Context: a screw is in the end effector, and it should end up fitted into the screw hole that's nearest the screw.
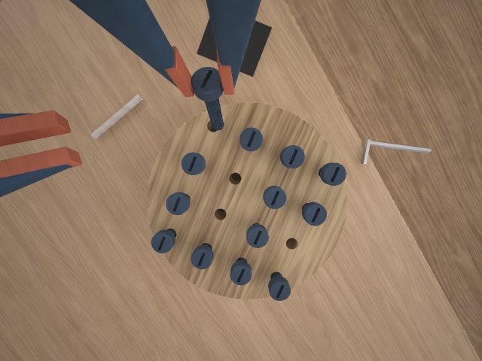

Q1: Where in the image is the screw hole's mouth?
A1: (213, 125)
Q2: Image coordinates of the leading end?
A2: (218, 125)
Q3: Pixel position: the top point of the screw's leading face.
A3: (218, 120)
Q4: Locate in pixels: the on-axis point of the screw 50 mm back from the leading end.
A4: (210, 93)
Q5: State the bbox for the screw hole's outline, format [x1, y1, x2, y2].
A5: [207, 119, 219, 132]
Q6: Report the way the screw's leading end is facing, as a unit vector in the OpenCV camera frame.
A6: [0.02, 0.24, 0.97]
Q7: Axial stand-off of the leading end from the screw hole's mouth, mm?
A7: Hard to tell from nearly end-on: about 10 to 35 mm. A look from the side would help.
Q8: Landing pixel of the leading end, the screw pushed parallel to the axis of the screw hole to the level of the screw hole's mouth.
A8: (220, 128)
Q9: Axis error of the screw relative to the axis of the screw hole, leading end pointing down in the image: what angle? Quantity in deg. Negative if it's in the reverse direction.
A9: 20
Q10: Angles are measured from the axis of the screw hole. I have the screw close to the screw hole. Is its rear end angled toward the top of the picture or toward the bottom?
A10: Top
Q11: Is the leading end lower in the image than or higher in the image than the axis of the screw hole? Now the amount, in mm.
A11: lower, 2 mm
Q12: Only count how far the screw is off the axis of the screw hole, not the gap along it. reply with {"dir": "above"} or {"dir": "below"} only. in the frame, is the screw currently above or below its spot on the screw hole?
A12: {"dir": "below"}
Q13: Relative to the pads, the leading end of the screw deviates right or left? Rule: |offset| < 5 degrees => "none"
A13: none
